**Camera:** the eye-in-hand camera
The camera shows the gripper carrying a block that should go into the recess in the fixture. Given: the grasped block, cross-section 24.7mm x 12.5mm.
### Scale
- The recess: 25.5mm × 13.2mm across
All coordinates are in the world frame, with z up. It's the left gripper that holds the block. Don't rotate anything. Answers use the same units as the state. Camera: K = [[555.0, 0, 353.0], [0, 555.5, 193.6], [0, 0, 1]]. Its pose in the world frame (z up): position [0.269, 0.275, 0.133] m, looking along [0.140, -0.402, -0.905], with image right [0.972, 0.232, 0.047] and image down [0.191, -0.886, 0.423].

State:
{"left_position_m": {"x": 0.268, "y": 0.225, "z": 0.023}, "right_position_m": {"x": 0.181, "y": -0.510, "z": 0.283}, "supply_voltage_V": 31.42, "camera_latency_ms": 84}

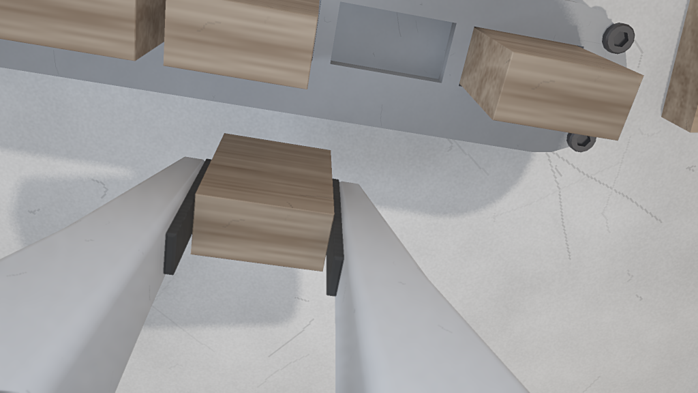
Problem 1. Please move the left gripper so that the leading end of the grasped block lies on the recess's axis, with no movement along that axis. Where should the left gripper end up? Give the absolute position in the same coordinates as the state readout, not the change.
{"x": 0.288, "y": 0.259, "z": 0.023}
